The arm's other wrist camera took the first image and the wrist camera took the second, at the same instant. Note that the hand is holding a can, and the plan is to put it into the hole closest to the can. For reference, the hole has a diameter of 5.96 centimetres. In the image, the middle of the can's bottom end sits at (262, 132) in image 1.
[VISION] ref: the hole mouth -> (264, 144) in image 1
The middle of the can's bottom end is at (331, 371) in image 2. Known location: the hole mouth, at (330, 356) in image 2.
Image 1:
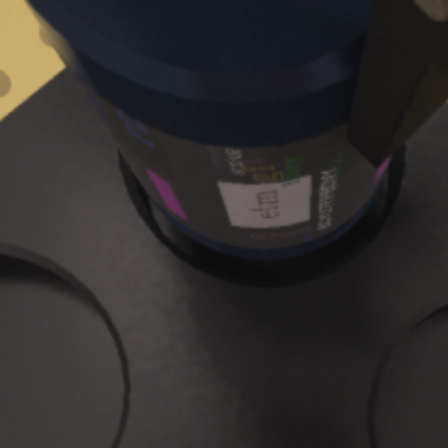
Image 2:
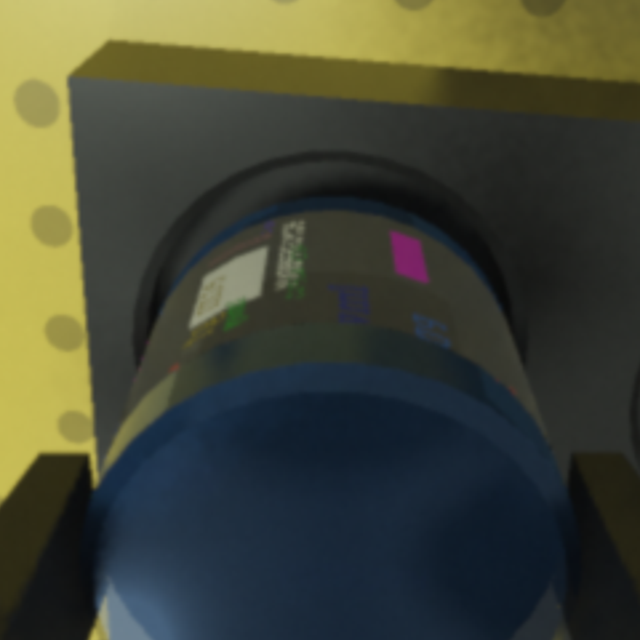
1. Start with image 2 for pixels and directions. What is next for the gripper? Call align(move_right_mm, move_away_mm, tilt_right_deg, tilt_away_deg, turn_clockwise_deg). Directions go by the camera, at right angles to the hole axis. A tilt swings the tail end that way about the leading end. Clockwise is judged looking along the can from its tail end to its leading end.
align(-0.2, -0.2, 0, 0, 0)

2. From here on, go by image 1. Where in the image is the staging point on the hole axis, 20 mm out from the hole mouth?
(256, 86)

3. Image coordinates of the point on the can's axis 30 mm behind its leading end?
(247, 26)

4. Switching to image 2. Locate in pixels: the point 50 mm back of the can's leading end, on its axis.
(330, 562)

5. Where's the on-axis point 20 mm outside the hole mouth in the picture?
(330, 415)

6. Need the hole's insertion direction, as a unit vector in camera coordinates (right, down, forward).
[0.00, -0.58, 0.82]

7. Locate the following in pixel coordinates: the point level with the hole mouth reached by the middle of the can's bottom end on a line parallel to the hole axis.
(331, 357)

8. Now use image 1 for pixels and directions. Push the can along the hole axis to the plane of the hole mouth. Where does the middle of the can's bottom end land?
(264, 145)

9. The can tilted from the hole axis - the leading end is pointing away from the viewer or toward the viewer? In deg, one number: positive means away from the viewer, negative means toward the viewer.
0

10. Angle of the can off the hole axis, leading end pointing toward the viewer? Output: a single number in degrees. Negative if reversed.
0
